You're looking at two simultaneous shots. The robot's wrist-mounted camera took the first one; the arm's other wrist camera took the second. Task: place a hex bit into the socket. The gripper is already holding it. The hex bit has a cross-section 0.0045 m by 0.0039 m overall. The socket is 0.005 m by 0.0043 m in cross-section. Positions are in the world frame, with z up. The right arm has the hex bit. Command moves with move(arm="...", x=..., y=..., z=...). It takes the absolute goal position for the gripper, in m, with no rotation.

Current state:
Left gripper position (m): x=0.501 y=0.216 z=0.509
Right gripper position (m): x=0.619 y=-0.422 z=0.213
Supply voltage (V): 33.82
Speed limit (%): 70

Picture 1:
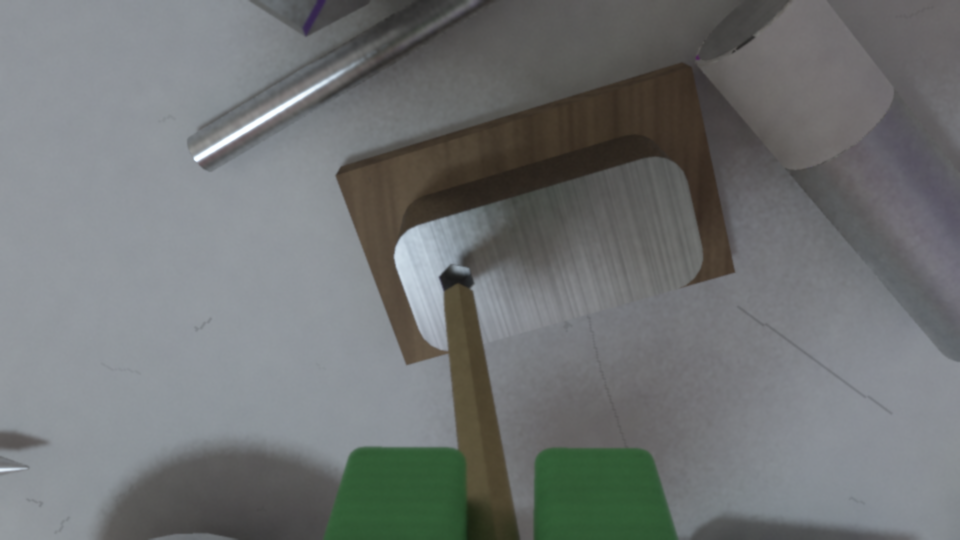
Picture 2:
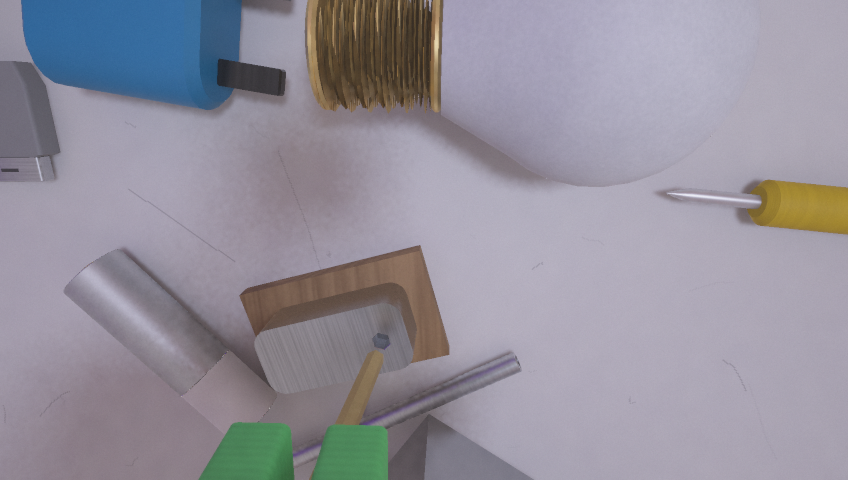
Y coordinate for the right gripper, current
-0.422
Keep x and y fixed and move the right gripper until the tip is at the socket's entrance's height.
move(arm="right", x=0.619, y=-0.422, z=0.205)
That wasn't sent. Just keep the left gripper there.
move(arm="left", x=0.501, y=0.216, z=0.509)
